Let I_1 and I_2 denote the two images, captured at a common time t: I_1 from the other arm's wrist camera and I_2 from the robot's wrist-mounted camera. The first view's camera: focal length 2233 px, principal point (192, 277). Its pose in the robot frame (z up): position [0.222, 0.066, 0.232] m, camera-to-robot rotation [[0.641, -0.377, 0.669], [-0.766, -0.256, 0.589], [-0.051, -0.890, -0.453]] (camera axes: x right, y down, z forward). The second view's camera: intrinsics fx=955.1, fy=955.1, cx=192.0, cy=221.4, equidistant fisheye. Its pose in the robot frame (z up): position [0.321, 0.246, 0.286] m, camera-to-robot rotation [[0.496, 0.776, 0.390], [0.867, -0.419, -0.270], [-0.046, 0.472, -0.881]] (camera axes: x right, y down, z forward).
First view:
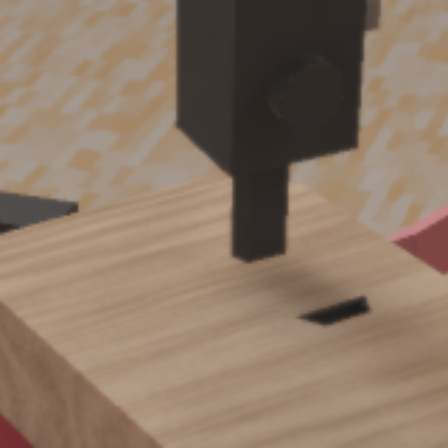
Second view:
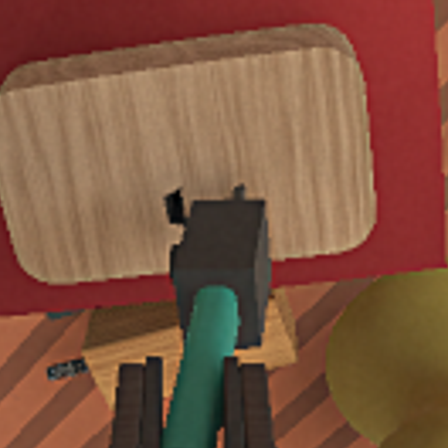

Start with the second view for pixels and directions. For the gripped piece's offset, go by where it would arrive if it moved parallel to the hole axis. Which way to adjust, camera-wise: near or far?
Far.
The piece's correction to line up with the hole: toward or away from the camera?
Away
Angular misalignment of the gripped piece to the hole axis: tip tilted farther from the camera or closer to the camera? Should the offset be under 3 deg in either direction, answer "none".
none
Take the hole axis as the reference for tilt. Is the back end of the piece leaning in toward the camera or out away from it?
away
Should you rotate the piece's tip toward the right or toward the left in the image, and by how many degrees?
Toward the left, 5°
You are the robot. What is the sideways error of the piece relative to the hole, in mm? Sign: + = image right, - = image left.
+13 mm
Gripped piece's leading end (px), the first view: (262, 254)
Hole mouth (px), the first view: (339, 312)
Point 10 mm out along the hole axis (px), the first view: (337, 228)
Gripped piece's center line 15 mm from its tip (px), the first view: (266, 134)
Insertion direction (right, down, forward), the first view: [0.05, 0.89, 0.45]
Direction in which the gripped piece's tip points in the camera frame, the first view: [-0.01, 0.85, 0.52]
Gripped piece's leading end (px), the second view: (240, 198)
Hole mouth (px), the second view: (175, 208)
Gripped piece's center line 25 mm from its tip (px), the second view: (226, 268)
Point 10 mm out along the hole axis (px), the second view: (171, 233)
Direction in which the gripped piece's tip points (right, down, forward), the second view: [0.14, -0.50, 0.86]
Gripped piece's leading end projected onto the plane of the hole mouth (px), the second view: (240, 193)
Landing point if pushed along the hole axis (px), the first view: (262, 270)
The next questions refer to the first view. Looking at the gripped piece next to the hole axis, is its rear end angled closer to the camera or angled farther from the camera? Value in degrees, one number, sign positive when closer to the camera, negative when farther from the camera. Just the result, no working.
4
